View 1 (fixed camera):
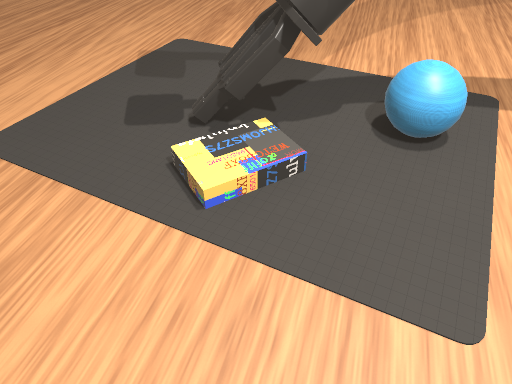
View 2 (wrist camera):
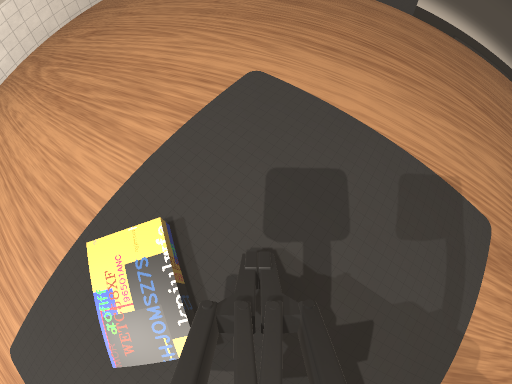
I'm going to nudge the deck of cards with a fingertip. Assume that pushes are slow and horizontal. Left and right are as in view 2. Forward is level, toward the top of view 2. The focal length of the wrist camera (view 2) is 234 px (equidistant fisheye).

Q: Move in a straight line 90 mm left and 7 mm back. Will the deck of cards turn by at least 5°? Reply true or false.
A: true

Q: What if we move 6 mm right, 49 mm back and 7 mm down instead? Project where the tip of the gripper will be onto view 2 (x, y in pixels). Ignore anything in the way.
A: (268, 343)

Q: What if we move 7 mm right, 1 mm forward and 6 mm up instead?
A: (270, 259)

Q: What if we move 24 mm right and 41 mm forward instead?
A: (295, 197)
